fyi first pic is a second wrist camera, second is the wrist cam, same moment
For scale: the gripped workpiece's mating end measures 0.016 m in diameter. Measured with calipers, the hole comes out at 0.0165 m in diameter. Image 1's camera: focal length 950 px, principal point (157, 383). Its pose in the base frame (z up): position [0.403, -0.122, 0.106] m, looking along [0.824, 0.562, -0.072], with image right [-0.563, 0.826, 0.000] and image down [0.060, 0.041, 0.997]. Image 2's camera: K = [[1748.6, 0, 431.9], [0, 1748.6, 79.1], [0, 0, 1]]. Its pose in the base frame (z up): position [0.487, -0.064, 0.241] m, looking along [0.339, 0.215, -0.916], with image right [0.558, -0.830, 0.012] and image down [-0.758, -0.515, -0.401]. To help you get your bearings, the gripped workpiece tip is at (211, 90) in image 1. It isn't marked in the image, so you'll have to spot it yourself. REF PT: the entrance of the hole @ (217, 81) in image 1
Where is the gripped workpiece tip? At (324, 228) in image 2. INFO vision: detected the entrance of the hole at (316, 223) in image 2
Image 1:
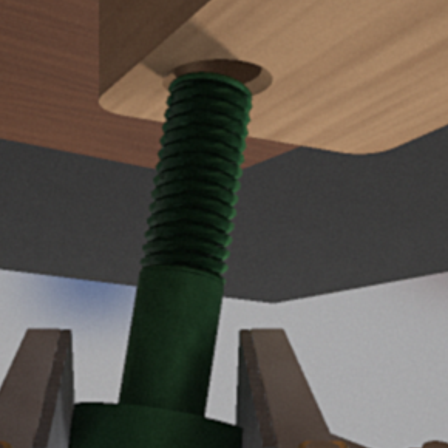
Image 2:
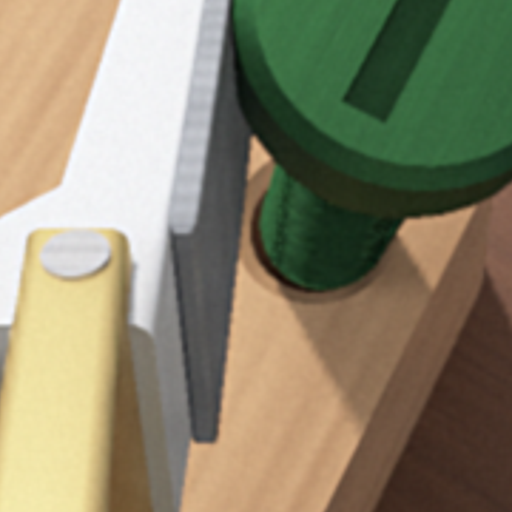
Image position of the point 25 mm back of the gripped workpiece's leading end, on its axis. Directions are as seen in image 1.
(191, 220)
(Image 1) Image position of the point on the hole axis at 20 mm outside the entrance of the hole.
(217, 187)
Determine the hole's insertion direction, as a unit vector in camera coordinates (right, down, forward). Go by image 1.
[0.00, -1.00, 0.07]
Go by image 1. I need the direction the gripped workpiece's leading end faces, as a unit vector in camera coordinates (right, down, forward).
[0.15, -0.98, 0.14]
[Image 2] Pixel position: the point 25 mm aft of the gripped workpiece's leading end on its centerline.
(350, 169)
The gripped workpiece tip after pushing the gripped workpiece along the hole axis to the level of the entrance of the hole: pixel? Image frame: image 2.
(325, 234)
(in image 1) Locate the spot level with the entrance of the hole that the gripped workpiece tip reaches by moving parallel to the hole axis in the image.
(211, 78)
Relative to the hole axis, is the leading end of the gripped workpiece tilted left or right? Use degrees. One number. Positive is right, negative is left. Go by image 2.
-8
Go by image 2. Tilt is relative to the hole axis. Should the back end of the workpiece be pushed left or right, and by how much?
Left, 8°
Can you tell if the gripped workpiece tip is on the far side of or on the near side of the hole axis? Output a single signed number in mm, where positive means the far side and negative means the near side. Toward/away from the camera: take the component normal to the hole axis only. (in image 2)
-1.6
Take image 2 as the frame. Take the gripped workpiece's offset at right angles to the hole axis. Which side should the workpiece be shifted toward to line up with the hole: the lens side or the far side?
the far side
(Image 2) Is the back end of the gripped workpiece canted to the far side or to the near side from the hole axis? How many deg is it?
5° to the near side
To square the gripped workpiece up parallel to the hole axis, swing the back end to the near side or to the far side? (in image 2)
far side
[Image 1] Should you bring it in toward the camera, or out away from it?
Out away from it
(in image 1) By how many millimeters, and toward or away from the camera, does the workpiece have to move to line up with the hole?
1.5 mm away from the camera.
